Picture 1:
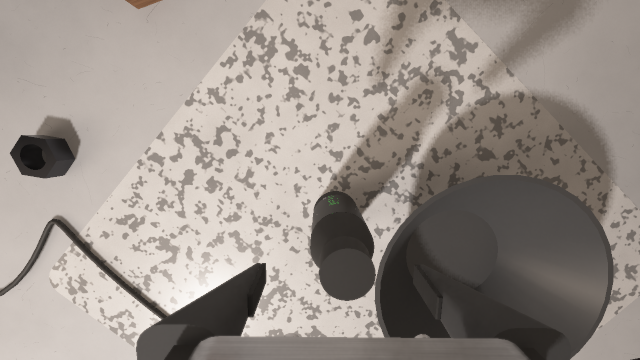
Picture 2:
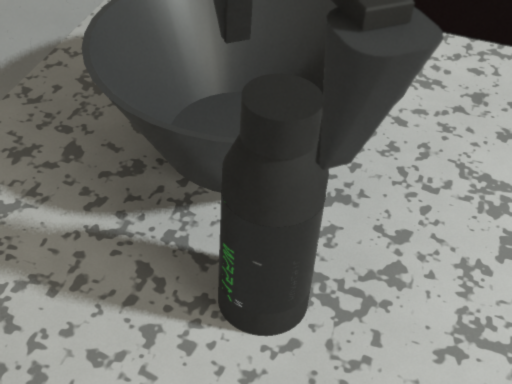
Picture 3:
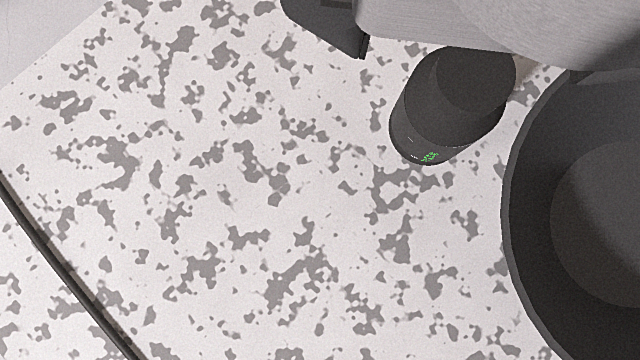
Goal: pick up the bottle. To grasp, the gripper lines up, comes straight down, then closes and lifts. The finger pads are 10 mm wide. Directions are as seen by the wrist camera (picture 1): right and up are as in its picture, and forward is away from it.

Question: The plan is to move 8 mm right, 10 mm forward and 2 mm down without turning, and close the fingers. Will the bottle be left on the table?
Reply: No.
